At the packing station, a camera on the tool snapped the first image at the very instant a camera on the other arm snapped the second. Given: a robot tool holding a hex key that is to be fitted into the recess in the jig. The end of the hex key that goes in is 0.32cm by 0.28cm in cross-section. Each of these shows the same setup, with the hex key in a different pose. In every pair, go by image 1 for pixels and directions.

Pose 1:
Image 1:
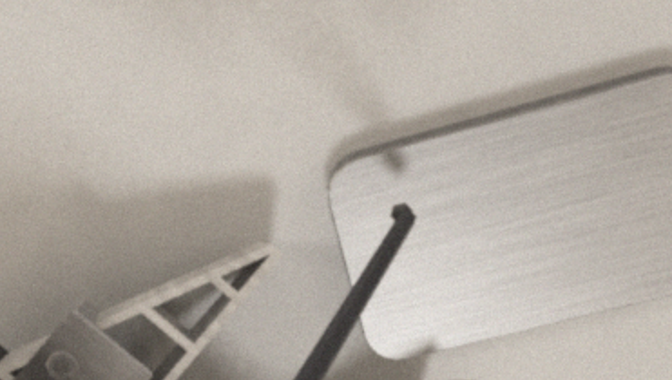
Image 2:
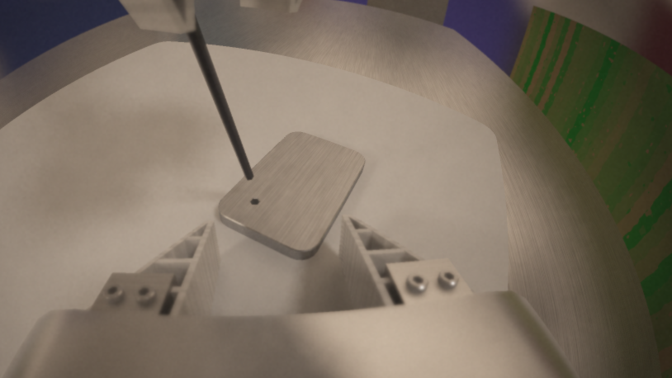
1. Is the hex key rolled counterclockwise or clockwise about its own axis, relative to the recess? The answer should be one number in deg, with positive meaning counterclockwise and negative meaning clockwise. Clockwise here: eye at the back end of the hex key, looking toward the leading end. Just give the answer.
2
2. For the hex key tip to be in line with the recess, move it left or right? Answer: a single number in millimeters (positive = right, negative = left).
-1
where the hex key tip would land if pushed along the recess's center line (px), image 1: (402, 200)

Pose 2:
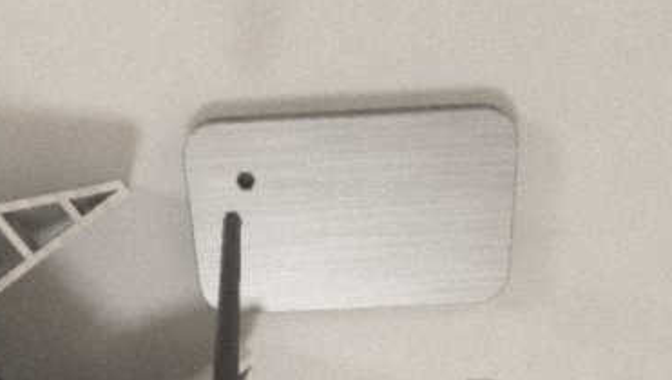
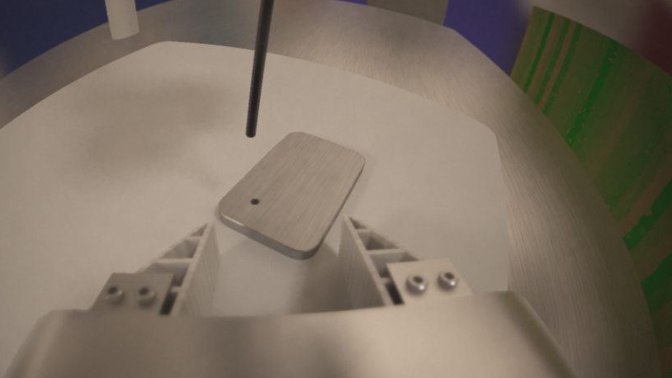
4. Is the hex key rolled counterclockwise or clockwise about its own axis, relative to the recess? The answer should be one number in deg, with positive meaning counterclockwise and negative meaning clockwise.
0
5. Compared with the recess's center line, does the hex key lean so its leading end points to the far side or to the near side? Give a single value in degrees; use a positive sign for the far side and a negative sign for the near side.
-3
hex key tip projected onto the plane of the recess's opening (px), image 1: (246, 175)

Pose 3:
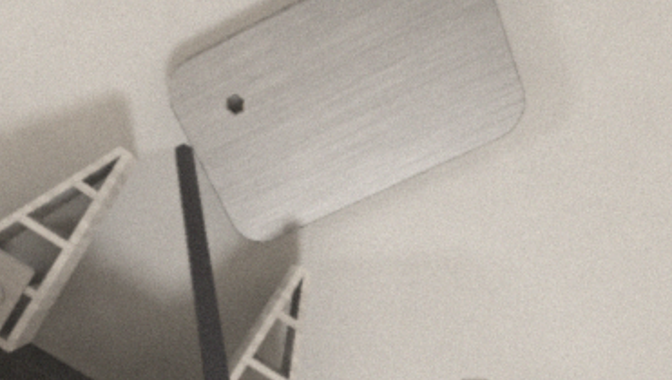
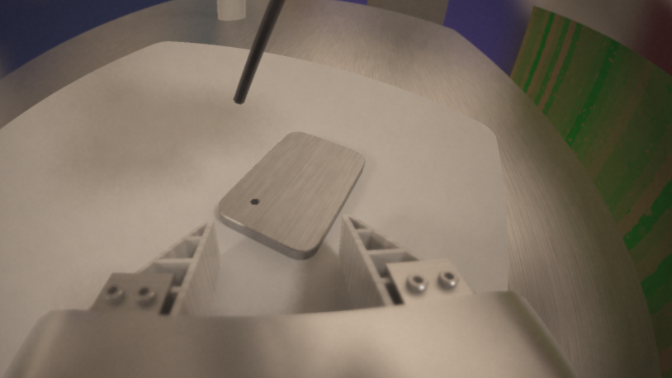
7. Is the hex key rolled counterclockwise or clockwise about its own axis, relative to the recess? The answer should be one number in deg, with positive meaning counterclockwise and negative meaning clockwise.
-3
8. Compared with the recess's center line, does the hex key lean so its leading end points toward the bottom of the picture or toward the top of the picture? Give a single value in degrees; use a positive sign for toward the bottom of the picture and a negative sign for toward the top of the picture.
-17
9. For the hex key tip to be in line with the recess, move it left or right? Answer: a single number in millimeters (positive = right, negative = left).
5
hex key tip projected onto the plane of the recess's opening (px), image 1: (212, 104)

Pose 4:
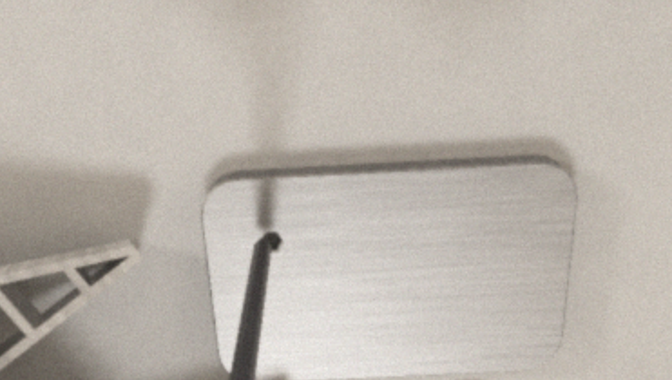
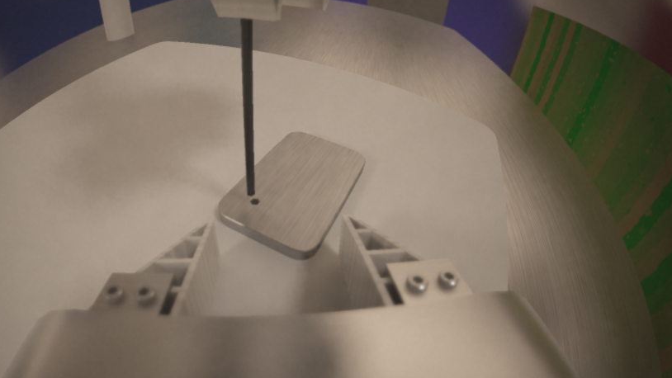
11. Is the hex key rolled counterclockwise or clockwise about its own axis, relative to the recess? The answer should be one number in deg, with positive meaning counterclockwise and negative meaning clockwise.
-17
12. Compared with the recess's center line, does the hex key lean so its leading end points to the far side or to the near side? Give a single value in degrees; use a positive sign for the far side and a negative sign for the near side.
0
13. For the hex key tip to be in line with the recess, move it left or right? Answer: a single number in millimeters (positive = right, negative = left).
1
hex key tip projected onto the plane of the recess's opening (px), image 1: (264, 237)

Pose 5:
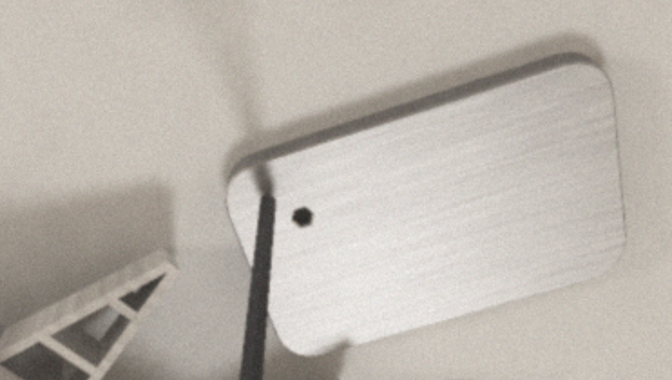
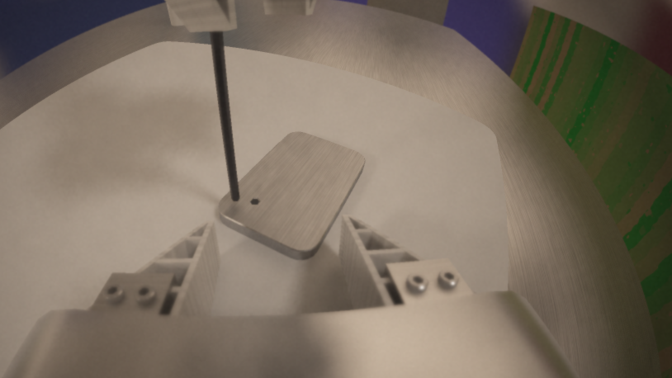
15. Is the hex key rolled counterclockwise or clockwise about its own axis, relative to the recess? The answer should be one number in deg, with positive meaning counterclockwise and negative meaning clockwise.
3
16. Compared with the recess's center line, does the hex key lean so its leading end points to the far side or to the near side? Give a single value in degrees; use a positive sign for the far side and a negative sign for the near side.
0
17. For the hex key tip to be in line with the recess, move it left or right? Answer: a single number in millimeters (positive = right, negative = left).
6
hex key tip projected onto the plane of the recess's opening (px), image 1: (268, 197)

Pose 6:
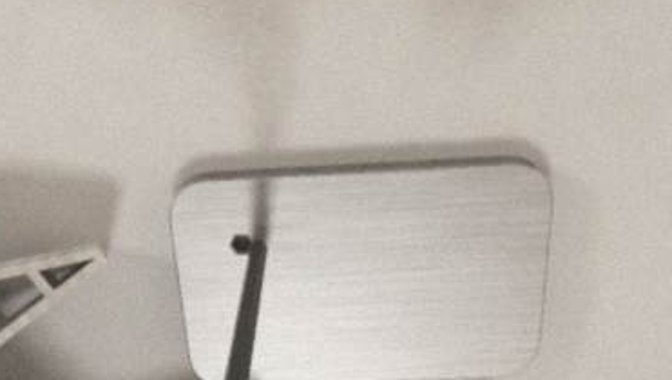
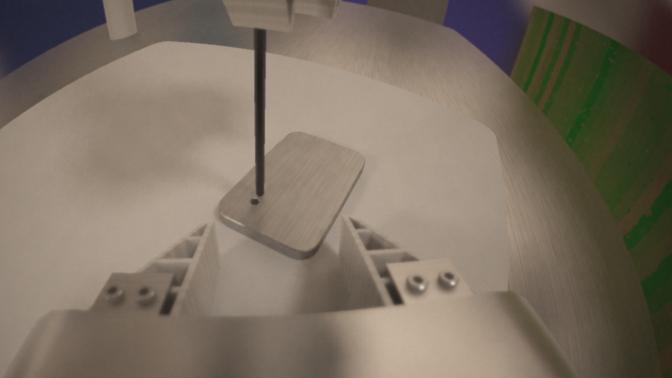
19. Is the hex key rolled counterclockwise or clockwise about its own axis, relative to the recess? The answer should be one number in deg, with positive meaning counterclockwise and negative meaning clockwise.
0
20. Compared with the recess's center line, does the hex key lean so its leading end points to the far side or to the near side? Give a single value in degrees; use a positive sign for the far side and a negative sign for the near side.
0
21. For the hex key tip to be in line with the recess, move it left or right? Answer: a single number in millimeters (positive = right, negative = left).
-3
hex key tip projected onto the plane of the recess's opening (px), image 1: (259, 245)
